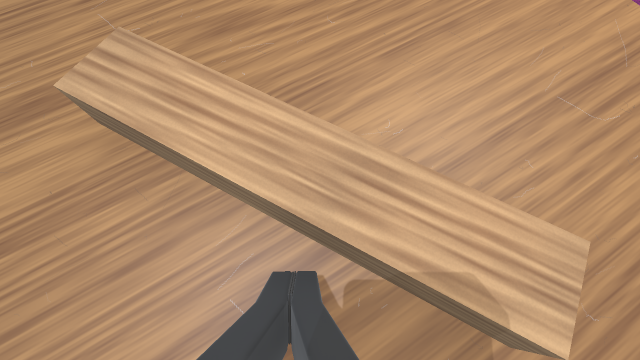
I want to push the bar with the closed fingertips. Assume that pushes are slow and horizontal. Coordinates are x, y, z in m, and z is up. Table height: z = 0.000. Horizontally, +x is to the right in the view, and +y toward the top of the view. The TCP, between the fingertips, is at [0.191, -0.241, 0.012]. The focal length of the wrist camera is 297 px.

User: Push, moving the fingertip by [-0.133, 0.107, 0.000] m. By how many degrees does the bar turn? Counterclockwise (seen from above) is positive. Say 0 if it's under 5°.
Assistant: 0
